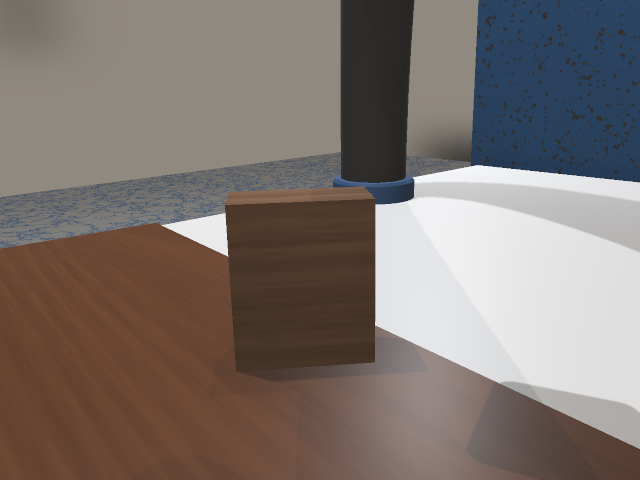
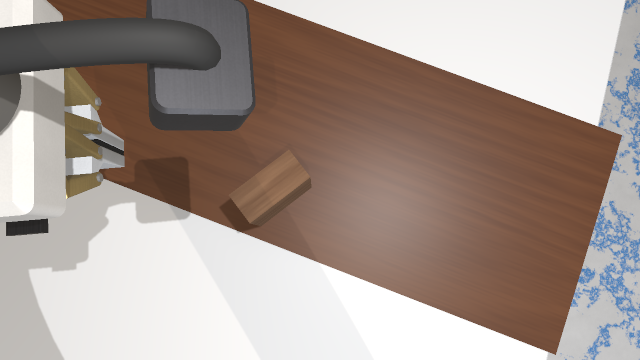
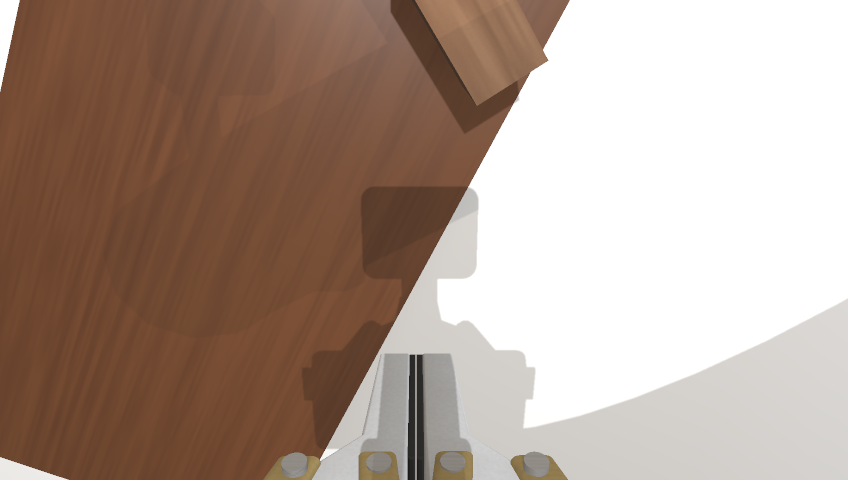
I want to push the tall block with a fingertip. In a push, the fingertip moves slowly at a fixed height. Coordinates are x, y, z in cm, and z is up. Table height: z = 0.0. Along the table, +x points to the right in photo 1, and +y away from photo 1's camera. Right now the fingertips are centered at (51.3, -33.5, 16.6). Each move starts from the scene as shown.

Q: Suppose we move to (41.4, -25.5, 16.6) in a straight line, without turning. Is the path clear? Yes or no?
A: Yes

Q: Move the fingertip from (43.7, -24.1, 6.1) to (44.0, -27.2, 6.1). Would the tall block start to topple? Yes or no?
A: Yes

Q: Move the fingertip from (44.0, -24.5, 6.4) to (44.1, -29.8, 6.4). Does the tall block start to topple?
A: Yes.

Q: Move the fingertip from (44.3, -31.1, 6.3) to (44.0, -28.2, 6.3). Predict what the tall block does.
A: It starts to tip over.
